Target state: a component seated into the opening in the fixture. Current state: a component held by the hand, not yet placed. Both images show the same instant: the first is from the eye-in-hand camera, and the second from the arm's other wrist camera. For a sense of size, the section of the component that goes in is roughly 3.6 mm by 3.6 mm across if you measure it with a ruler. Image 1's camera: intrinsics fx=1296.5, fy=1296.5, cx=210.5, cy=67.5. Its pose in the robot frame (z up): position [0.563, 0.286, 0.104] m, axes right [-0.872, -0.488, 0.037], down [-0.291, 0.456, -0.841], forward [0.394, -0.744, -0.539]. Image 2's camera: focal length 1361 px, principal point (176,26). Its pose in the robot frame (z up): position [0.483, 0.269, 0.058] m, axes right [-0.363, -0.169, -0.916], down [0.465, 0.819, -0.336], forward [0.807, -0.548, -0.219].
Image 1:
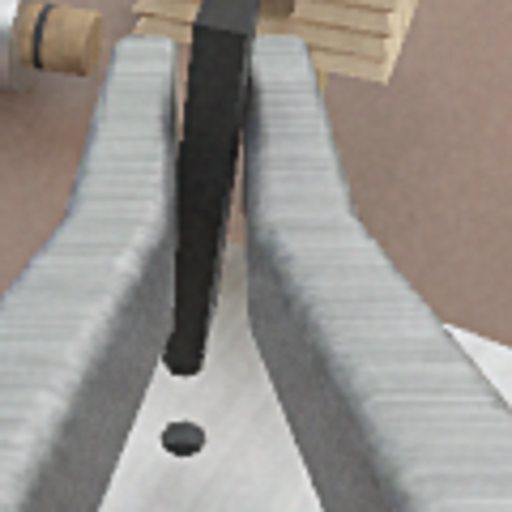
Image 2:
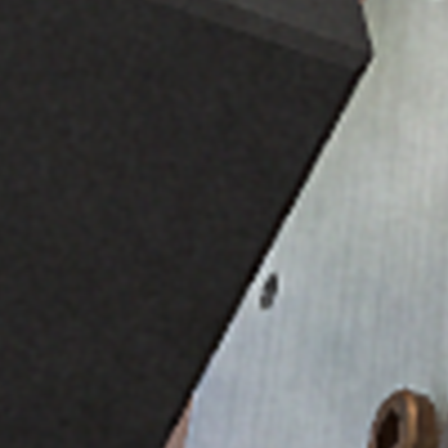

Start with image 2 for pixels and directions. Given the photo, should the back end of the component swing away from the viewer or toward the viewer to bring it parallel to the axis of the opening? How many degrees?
Unclear from this view: somewhere between 7° toward and 24° away. A closer look or another angle would help.
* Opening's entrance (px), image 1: (183,438)
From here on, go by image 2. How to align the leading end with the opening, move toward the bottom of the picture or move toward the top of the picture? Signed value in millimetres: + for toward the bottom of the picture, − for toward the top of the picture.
0
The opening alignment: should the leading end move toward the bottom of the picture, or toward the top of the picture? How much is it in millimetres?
0 mm
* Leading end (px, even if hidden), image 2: (182,262)
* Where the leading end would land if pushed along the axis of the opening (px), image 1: (181,434)
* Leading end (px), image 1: (183,361)
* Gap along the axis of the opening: 9 mm
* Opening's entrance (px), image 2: (269,291)
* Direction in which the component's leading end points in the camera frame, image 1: [-0.10, 0.81, 0.58]
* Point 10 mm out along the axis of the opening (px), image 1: (186,360)
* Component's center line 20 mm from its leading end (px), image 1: (204,192)
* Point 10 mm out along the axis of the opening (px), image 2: (177,262)
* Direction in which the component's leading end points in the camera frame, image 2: [0.89, 0.36, 0.29]
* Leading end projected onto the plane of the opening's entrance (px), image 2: (267,290)
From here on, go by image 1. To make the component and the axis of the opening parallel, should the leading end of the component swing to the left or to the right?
Right
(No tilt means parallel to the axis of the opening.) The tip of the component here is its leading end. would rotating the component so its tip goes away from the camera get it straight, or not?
no
